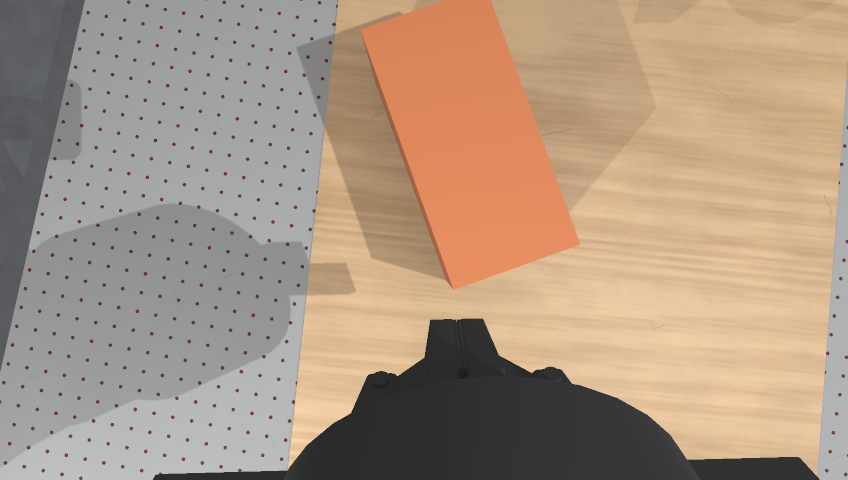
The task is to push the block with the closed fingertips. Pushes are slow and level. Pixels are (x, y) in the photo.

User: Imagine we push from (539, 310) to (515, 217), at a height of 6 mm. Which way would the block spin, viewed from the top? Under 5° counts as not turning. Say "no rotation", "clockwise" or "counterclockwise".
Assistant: counterclockwise
